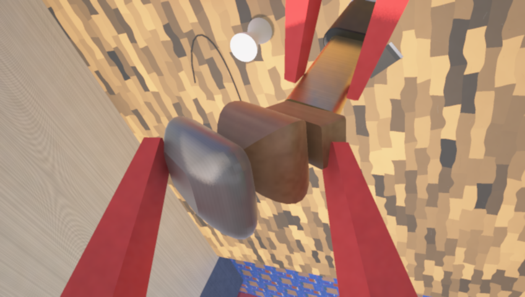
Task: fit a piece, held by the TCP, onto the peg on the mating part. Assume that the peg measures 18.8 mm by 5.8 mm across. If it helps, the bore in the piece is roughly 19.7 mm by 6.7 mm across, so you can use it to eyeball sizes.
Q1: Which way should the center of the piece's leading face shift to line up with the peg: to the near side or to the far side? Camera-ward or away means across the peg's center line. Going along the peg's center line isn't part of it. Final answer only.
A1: Far side
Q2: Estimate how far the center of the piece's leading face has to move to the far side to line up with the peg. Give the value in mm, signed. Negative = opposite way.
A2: 1.4
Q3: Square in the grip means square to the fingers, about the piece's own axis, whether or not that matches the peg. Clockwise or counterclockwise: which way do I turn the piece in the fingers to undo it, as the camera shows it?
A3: clockwise
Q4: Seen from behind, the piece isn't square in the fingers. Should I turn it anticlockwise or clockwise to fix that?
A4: clockwise
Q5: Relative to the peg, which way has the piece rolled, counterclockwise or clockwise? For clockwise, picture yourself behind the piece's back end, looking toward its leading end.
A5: Counterclockwise
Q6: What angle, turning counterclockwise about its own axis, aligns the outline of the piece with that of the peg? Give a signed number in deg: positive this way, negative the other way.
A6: -20.7
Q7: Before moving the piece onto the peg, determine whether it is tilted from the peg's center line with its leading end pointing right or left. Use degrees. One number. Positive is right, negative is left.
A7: 30.0
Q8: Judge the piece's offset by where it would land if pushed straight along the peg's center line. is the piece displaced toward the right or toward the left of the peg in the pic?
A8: toward the right
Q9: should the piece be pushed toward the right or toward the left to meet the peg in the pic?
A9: toward the left
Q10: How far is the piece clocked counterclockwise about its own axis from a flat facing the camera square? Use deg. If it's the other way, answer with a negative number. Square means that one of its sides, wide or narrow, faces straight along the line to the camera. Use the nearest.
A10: -28.7
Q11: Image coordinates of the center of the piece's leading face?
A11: [313, 126]
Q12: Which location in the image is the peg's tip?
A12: [309, 112]
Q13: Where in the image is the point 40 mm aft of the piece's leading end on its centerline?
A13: [192, 176]
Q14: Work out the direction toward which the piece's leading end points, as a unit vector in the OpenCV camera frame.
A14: [0.82, -0.34, 0.46]
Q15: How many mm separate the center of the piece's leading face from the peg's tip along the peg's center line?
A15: 7.2 mm
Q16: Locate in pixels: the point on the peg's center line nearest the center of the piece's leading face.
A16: [302, 124]
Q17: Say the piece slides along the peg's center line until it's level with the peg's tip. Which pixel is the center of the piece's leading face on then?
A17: [320, 114]
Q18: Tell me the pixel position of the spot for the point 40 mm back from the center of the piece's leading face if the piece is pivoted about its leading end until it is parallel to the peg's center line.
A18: [257, 231]
